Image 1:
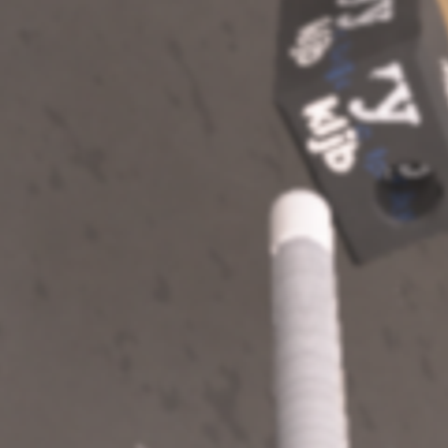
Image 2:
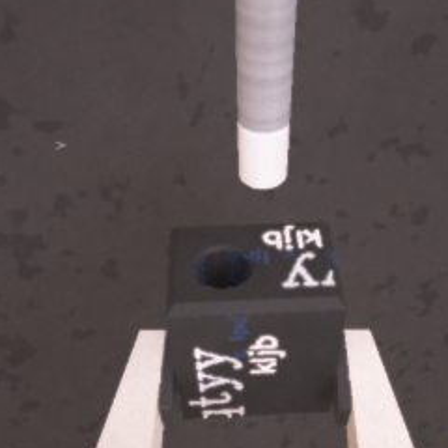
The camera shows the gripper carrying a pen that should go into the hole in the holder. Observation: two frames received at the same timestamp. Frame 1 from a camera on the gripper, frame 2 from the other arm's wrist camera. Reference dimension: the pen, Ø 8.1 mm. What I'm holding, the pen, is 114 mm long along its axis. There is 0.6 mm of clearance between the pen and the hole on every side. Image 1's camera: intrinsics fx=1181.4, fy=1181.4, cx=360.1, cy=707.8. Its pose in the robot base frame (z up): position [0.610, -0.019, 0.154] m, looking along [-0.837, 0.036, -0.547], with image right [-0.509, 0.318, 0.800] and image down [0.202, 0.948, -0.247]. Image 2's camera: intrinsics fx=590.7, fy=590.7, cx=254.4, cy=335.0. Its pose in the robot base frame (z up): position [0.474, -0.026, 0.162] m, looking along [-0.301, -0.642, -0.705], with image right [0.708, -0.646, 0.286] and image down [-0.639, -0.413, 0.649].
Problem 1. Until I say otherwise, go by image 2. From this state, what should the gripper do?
Tilt the pen's rear end 4 degrees to the far side, pivoting on its leading end. Move the pen 7.1 mm left and 13.7 mm to the near side. Then slide it straight in.
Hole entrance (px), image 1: (407, 194)
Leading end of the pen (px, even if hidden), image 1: (299, 215)
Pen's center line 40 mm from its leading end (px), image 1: (309, 400)
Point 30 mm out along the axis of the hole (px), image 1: (412, 326)
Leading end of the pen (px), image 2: (262, 177)
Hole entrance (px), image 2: (222, 266)
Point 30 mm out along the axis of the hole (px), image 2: (211, 92)
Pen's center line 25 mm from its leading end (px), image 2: (265, 30)
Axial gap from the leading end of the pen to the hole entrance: 7.7 mm
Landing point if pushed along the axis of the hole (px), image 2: (262, 214)
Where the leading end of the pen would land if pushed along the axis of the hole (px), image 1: (300, 184)

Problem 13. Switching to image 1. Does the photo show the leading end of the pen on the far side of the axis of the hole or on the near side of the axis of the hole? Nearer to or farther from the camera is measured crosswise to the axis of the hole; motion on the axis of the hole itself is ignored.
Near side
